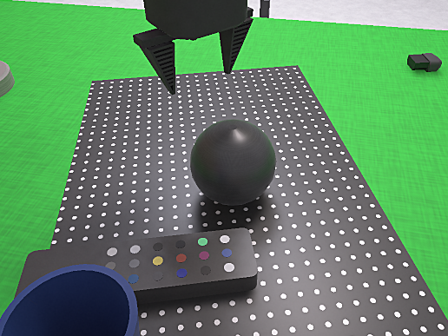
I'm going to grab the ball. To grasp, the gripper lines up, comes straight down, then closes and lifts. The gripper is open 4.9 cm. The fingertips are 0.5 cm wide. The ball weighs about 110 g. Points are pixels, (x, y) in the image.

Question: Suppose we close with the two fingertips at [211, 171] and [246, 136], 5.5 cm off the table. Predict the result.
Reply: A finger hits the ball on the way in.
